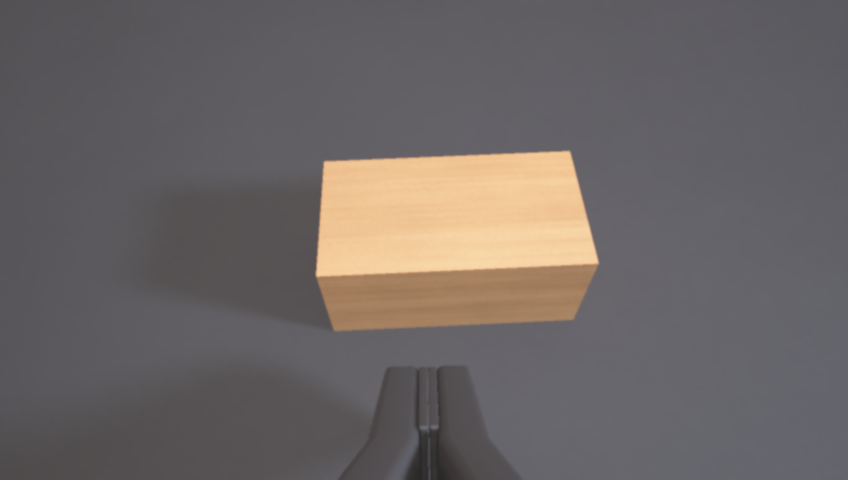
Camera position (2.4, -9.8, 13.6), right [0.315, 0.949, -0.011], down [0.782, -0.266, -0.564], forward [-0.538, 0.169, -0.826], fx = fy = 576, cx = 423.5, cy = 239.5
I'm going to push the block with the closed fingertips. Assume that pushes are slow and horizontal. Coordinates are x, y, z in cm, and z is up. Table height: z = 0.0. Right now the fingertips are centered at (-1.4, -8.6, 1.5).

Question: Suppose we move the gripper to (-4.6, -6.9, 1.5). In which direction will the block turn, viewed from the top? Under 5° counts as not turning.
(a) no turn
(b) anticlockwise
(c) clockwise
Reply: a

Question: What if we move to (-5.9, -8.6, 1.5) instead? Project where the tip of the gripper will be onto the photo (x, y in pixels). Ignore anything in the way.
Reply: (372, 240)

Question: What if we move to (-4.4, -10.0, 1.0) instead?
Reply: (336, 311)
